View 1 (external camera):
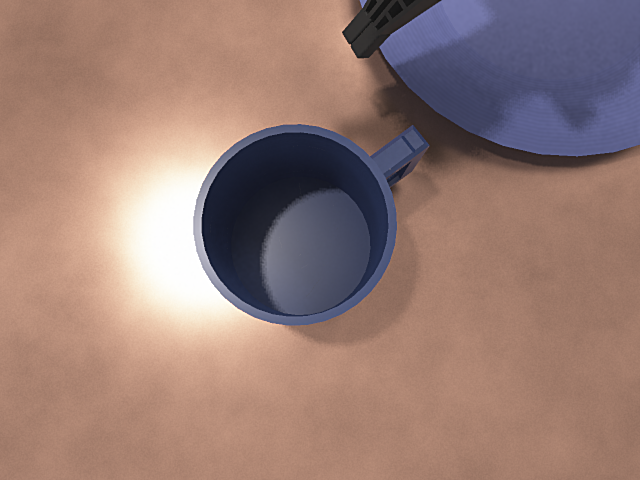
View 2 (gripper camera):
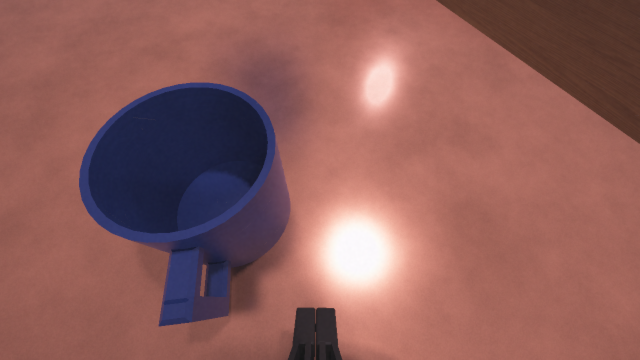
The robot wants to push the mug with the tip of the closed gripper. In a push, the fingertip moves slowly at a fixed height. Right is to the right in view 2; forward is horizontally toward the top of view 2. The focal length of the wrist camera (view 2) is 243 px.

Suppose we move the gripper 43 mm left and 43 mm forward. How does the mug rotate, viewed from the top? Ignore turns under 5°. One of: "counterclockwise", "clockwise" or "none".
none

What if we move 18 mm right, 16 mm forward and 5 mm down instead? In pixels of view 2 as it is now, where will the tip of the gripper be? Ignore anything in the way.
(357, 273)
